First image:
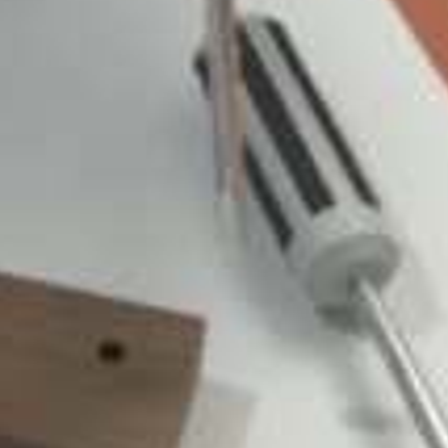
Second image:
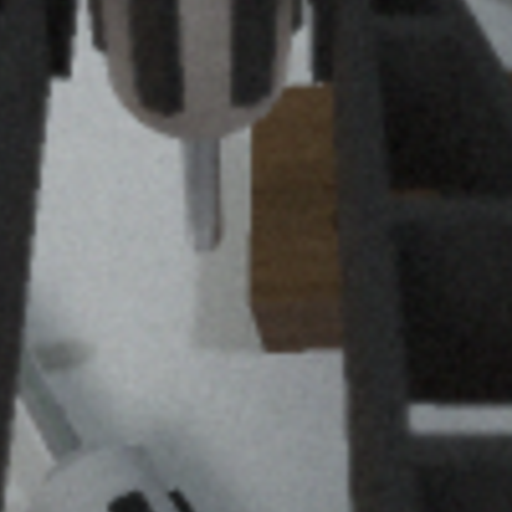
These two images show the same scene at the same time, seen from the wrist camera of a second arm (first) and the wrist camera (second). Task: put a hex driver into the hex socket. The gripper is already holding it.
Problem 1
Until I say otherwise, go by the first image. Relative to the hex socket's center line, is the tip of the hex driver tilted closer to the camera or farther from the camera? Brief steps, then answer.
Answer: Tip at [233, 240]
30 mm back along its center line: [223, 72]
If it were straight, that would be at [252, 97]
The difference has a component of 27.2 px farther from the camera
At about 4.58 px/mm, that's 27.2 / 4.58 = 5.9 mm
Its top leans asin(5.9 / 30) = 11° that way, so its tip points closer to the camera
Answer: closer

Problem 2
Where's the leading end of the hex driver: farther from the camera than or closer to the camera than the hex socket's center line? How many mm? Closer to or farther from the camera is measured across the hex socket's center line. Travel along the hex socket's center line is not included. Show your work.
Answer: The first image: tip at [233, 240], hex socket at [111, 351]
The second image: tip at [203, 238], hex socket at [348, 218]
Let g be the gap along the axis, d the offset away from the first image's camera, and s the offset to the right in the first image
s ≈ 17.0 mm
In the first image it looks 18.6 mm out along the axis: 0.65 g + 0.76 d - 0.03 s = 18.6
In the second image it looks 1.6 mm out along the axis: 0.51 g - 0.86 d + 0.04 s = 1.6
Solving: g = 18.1 mm, d = 9.7 mm
Answer: farther, 9.7 mm

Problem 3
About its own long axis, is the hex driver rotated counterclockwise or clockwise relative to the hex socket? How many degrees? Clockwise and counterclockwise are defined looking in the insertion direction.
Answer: Hard to tell from this view: probably between 12 degrees clockwise and 29 degrees counterclockwise. I'd look again from closer, or from another side.

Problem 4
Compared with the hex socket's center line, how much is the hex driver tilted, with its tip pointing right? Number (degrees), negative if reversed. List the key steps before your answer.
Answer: Tip at [233, 240]
30 mm back along its center line: [223, 72]
If it were straight, that would be at [252, 97]
The difference has a component of 29.9 px left
At about 6.9 px/mm, that's 29.9 / 6.9 = 4.3 mm
Its top leans asin(4.3 / 30) = 8° that way, so its tip points right
Answer: 8

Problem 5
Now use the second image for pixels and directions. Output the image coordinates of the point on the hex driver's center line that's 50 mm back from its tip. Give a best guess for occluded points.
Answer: [198, 65]

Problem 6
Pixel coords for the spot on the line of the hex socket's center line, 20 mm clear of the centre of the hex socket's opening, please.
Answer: [328, 136]

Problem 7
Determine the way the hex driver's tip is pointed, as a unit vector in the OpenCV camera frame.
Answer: [0.01, 0.47, 0.88]

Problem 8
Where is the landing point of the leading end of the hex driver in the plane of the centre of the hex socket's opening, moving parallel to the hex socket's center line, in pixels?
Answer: [229, 308]

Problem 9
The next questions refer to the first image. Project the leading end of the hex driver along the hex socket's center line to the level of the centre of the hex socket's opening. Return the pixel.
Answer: [223, 318]
